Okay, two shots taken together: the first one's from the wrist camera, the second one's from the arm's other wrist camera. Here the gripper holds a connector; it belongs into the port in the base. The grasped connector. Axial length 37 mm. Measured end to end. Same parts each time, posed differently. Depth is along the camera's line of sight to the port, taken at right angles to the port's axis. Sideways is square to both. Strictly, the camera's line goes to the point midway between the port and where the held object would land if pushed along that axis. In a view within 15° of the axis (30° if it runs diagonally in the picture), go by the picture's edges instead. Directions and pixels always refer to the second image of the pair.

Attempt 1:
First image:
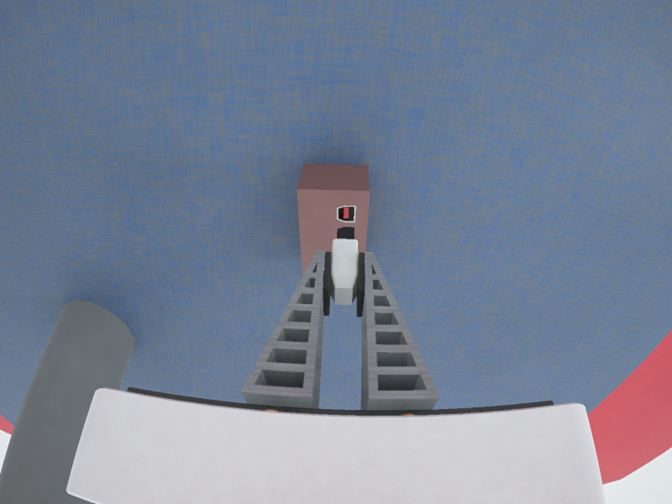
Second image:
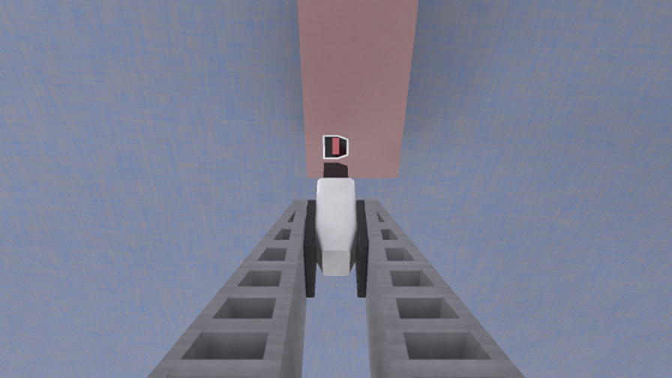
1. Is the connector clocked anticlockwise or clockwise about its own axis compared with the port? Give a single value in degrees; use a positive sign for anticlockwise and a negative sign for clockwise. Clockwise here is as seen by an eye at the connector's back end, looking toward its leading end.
0
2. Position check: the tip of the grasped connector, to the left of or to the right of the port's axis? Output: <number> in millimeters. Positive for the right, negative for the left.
0
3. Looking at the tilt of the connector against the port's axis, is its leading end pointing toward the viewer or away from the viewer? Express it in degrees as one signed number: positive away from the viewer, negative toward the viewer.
0

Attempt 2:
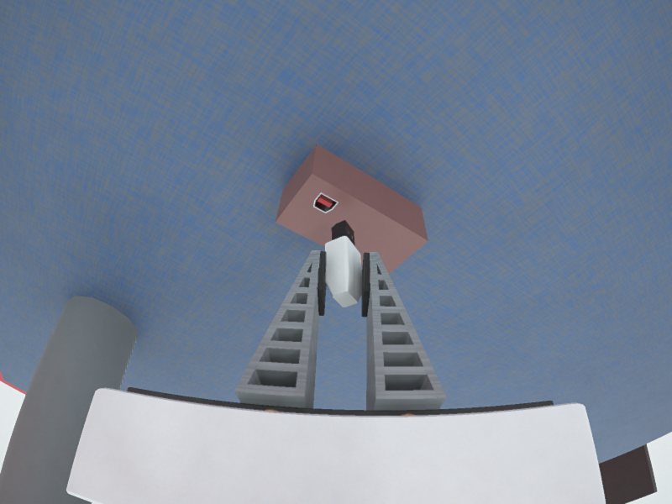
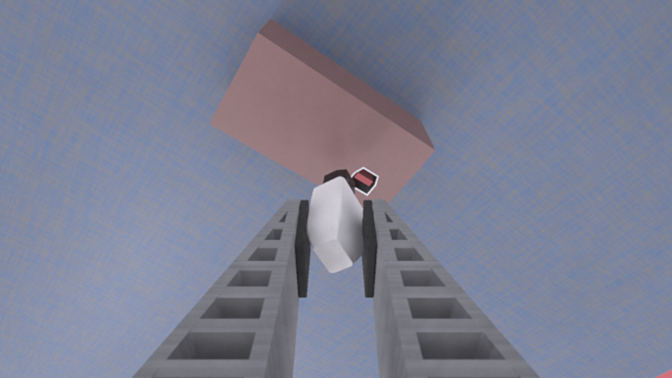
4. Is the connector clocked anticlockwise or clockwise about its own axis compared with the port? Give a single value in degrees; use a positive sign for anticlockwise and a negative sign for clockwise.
-27
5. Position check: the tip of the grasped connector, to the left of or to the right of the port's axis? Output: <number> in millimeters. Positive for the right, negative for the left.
-8
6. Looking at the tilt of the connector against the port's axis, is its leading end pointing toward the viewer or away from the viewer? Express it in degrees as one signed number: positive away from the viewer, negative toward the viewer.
+2

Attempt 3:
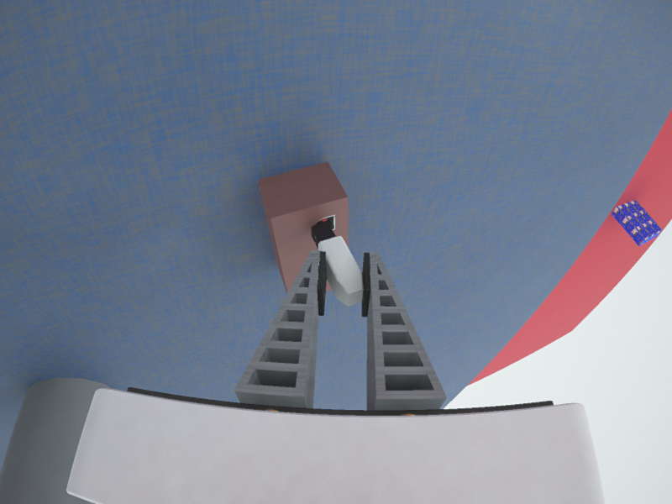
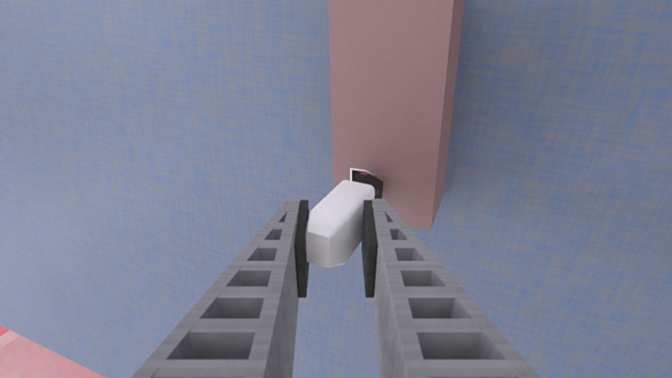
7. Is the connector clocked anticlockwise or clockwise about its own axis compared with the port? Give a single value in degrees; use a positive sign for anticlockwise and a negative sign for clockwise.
-2
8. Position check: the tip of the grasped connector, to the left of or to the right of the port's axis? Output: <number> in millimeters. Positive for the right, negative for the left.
+3
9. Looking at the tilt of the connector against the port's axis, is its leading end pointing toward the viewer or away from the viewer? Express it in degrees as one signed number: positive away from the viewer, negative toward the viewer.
-1

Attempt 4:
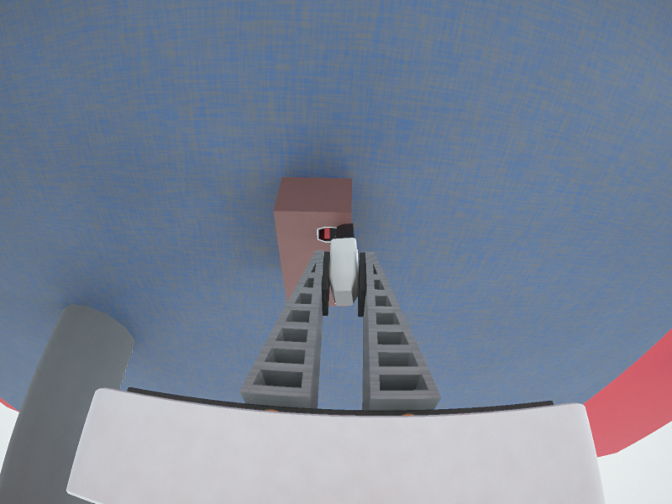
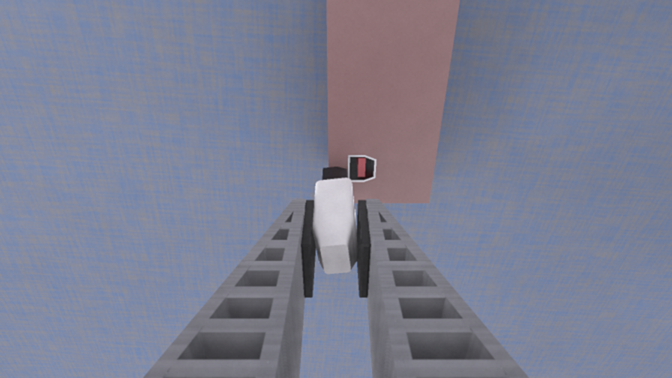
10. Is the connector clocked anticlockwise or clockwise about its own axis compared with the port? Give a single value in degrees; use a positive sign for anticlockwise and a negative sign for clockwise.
+7
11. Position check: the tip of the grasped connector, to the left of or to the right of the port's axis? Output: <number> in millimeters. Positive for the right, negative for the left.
-8
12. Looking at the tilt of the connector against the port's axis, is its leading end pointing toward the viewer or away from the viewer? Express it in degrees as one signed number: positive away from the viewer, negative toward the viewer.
-1
